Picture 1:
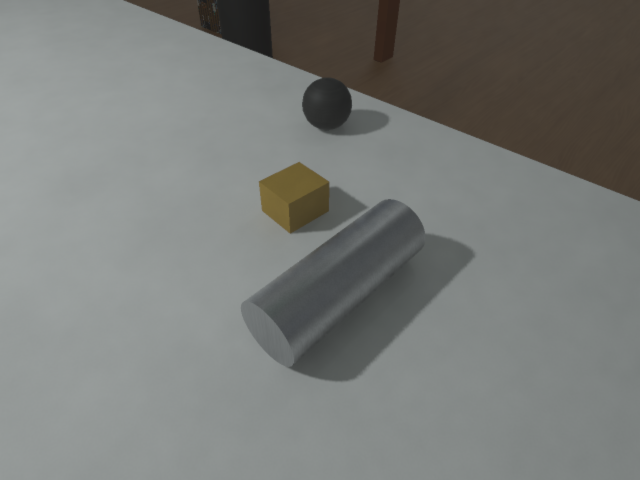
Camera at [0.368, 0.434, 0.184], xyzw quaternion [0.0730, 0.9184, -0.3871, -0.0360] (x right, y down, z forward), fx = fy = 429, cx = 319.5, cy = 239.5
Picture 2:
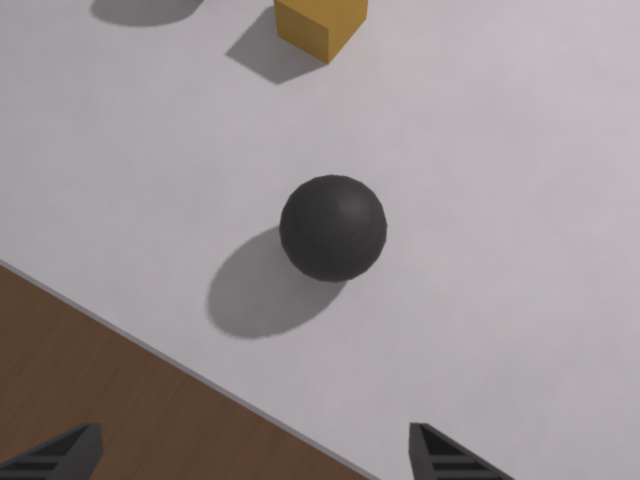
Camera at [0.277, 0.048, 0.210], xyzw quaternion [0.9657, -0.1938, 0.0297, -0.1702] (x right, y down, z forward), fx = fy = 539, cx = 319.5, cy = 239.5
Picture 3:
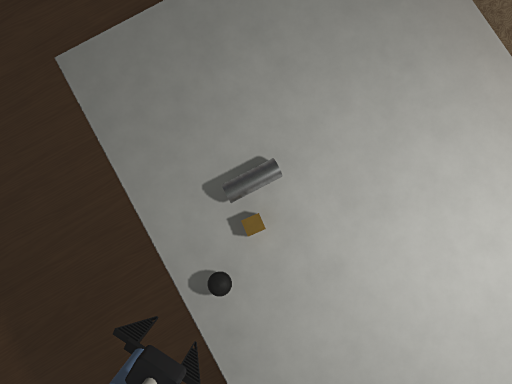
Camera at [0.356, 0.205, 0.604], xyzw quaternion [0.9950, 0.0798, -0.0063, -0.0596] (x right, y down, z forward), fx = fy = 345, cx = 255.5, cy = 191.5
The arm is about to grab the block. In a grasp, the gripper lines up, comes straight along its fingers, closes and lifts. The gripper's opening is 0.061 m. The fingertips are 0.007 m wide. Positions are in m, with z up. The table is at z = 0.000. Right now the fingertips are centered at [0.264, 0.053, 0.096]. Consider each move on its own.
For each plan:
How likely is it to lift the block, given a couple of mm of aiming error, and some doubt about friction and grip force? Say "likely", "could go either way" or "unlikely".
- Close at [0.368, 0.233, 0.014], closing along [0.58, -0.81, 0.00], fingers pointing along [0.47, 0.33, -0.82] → could go either way
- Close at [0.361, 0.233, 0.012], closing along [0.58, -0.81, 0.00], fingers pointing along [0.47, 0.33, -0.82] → likely
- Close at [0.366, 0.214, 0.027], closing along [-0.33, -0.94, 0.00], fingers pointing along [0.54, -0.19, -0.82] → unlikely
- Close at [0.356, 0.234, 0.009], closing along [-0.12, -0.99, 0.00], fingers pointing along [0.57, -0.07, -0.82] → unlikely
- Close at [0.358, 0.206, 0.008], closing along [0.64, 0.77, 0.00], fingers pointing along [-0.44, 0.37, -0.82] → unlikely
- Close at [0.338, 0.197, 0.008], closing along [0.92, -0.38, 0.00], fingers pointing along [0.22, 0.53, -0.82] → unlikely
